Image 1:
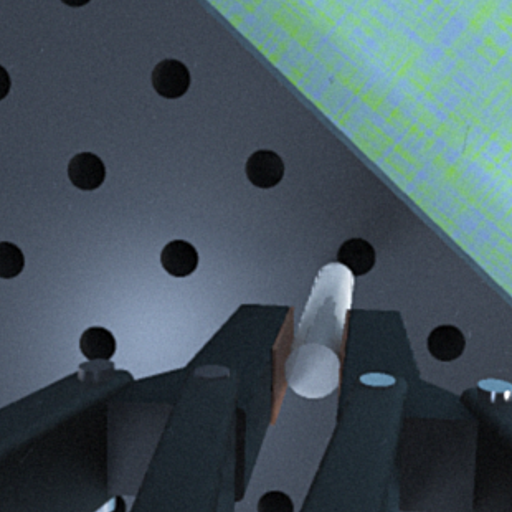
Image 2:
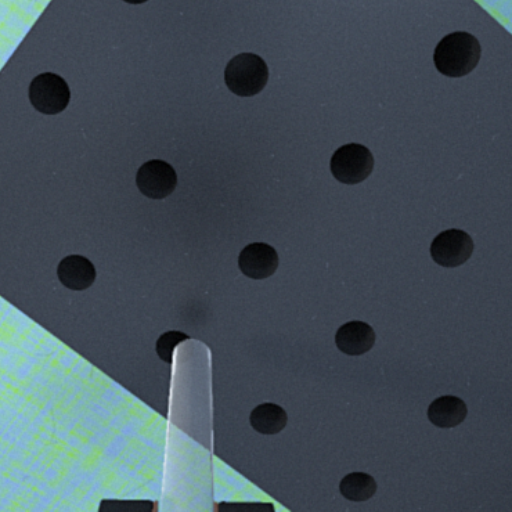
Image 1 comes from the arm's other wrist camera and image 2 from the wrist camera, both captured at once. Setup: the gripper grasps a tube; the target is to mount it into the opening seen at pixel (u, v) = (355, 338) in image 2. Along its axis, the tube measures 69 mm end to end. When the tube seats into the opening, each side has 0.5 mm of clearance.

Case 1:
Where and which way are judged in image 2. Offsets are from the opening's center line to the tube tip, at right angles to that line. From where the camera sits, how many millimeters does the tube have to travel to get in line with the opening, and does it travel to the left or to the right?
43.0 mm, to the right
